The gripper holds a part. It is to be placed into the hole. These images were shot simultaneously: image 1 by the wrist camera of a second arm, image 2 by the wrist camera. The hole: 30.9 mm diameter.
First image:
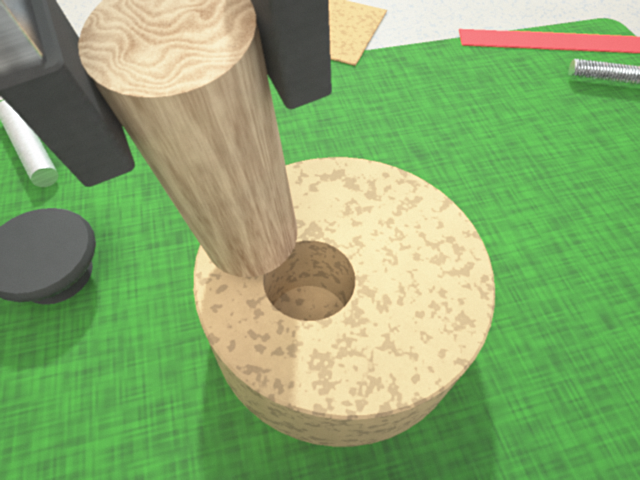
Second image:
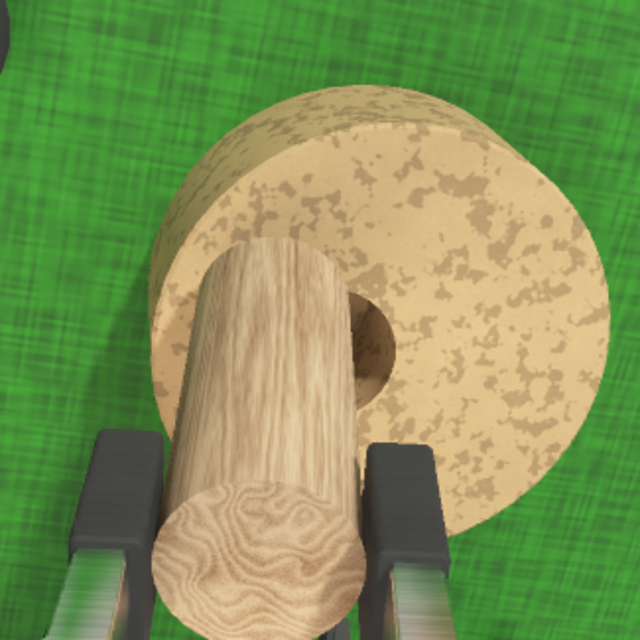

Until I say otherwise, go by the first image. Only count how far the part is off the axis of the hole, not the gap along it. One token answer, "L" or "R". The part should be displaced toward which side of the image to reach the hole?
R
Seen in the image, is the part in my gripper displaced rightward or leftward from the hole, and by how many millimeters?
Leftward, 18 mm
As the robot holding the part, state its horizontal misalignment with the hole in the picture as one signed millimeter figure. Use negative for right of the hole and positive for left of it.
+18 mm
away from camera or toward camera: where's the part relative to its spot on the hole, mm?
away from camera, 12 mm
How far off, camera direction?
12 mm too far from the camera.
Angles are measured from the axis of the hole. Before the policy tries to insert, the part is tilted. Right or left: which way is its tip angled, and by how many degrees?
Right, 5 degrees
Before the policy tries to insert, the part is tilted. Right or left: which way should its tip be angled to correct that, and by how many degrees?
Left, 5 degrees
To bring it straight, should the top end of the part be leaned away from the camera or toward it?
Lean it 8 degrees away from the camera.
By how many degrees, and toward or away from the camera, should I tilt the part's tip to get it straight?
8 degrees, toward the camera.
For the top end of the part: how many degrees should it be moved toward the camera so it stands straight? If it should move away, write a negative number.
-8°
